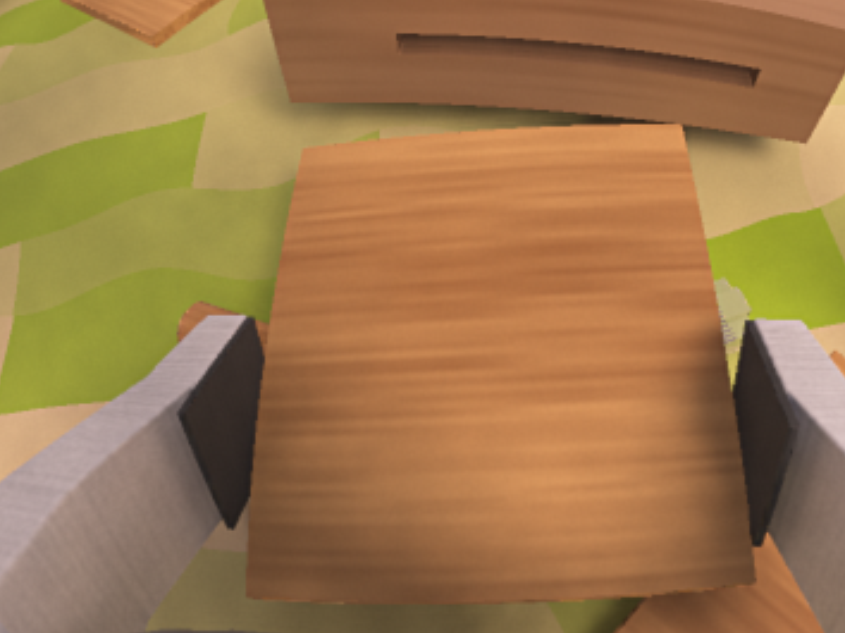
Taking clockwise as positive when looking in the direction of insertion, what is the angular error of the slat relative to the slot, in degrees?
-6°

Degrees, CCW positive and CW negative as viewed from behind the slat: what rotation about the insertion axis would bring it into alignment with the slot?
-6°

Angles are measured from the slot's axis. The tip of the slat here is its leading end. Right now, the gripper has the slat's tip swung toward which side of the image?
Left

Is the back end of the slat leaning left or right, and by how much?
Right, 4°

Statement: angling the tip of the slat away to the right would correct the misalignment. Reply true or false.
true

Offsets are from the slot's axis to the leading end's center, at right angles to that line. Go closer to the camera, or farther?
Closer.

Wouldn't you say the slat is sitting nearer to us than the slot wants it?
No

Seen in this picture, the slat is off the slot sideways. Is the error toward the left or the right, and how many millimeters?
Toward the left, 16 mm

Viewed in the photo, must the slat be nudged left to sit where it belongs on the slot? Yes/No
No

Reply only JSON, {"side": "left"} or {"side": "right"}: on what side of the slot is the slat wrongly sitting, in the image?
{"side": "left"}
